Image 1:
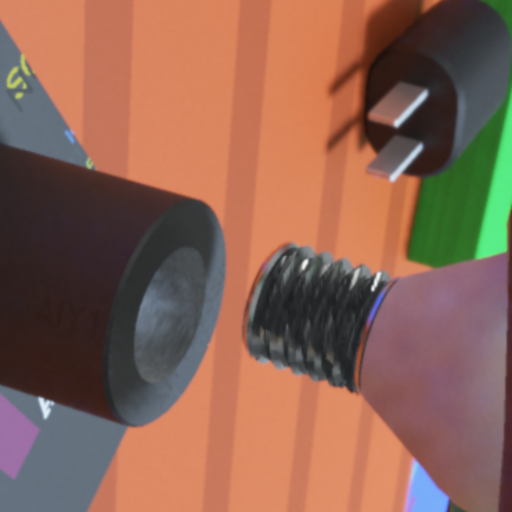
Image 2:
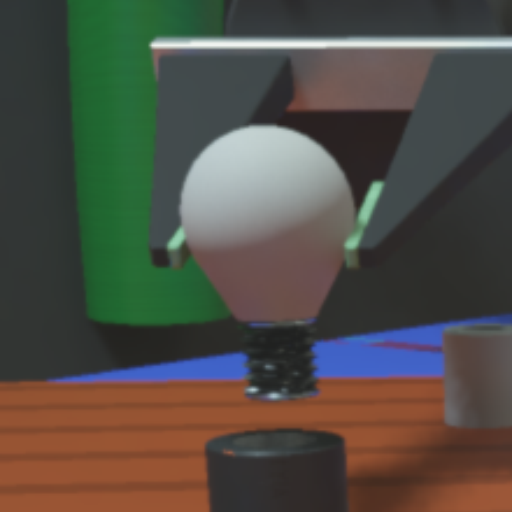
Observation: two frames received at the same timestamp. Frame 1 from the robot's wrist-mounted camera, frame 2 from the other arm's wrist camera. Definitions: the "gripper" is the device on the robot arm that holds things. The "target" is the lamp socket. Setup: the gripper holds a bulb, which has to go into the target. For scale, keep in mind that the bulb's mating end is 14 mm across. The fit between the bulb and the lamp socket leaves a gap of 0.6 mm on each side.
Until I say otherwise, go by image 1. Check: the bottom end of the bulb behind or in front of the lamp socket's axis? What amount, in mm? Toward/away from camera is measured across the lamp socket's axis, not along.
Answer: behind, 3.4 mm
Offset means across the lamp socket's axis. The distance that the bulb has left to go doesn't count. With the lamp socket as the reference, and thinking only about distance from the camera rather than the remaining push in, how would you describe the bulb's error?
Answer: Further from the camera than the target
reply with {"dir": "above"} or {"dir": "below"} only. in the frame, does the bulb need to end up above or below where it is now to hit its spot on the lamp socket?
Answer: {"dir": "below"}
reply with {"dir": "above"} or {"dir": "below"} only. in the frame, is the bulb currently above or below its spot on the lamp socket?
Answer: {"dir": "above"}
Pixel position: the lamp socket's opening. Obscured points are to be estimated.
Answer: [171, 314]
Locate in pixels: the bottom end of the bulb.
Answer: [270, 300]
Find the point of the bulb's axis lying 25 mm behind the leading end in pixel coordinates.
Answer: [483, 370]
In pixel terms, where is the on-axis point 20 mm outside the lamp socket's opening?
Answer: [342, 366]
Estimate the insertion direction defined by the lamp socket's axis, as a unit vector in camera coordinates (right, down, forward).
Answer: [-0.94, -0.28, 0.19]
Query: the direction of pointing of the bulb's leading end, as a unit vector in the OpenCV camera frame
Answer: [-0.93, -0.30, 0.19]
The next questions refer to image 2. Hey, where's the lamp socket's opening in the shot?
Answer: [275, 440]
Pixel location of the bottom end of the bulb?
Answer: [282, 396]
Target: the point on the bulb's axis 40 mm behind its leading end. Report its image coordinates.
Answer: [264, 165]
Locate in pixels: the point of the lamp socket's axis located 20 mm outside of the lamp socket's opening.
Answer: [268, 331]
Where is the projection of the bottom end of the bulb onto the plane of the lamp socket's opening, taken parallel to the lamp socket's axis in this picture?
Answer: [285, 445]
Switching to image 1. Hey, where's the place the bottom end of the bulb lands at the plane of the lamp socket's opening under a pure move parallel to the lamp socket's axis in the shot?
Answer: [196, 278]
